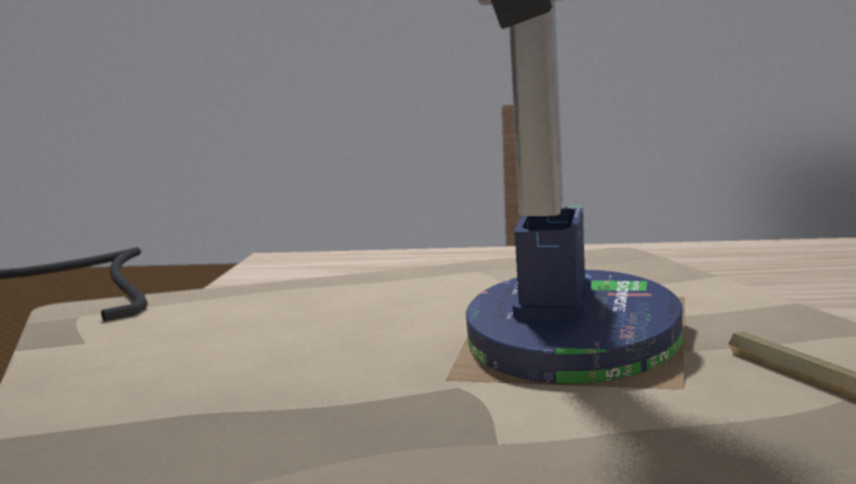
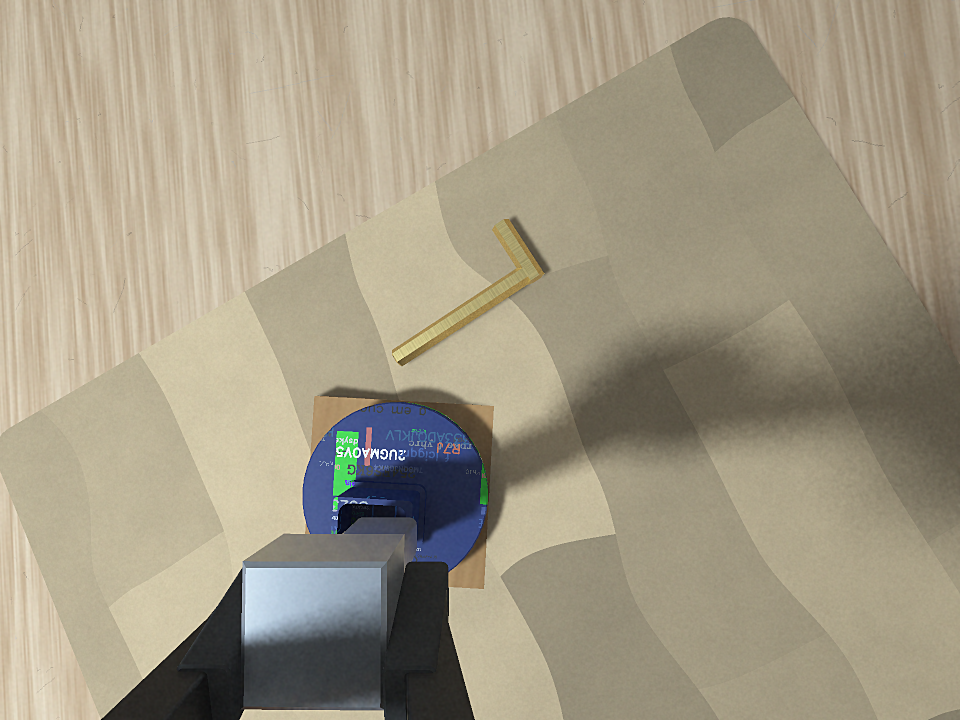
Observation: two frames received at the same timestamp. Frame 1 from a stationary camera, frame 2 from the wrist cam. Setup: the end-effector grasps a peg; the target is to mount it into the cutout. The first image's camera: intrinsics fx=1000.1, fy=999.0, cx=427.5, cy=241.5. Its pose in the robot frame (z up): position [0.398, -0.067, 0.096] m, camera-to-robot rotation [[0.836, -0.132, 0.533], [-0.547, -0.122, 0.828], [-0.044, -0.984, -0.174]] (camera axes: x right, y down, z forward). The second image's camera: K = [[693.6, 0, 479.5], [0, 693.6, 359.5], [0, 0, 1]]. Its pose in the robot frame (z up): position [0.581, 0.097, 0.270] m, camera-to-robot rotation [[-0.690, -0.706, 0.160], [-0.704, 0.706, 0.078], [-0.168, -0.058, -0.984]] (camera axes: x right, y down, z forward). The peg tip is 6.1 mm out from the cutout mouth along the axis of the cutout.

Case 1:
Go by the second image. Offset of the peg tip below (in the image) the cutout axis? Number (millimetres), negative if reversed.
2
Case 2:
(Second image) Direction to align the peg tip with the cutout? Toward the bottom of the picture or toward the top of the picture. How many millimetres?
up, 2 mm
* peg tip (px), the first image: (541, 206)
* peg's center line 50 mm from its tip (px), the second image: (356, 577)
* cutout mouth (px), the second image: (371, 527)
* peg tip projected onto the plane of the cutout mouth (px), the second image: (388, 533)
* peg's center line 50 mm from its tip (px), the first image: (534, 46)
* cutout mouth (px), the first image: (549, 218)
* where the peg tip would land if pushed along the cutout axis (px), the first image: (542, 224)
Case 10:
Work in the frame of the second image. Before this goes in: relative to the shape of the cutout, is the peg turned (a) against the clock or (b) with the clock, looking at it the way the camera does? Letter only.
a
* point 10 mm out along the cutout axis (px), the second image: (365, 533)
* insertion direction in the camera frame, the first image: [0.08, 0.94, 0.32]
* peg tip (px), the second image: (386, 537)
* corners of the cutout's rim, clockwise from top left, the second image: (338, 502), (406, 506), (404, 553), (335, 549)
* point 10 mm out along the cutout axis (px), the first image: (548, 189)
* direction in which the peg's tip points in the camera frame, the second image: [0.01, 0.05, 1.00]
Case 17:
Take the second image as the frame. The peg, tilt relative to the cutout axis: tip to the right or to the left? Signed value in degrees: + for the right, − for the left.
0
